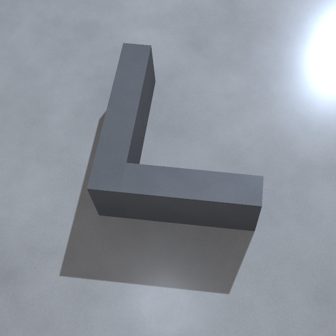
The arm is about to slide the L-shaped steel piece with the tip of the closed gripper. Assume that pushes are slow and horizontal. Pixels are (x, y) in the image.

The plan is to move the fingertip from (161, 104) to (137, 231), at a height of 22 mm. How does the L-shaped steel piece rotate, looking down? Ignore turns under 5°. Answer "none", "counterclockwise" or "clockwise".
none
